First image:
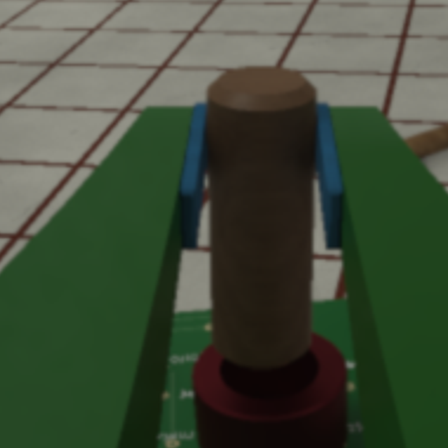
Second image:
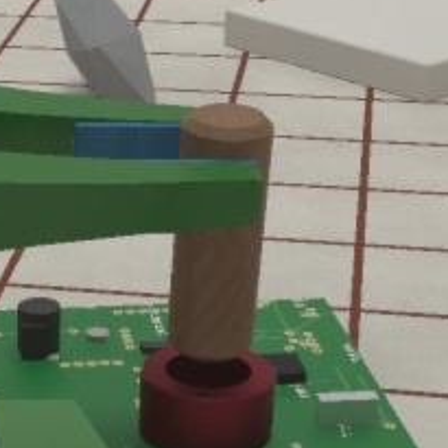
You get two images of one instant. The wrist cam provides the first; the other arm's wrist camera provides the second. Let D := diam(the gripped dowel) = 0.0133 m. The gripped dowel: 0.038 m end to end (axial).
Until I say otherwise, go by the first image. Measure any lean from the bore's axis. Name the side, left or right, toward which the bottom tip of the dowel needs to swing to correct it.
right
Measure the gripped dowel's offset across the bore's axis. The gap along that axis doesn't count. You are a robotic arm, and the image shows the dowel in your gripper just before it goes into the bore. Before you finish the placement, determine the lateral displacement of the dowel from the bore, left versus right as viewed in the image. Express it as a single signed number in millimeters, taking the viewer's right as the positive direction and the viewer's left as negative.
-1 mm
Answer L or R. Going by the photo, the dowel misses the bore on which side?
L
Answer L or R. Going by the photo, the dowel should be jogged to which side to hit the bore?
R
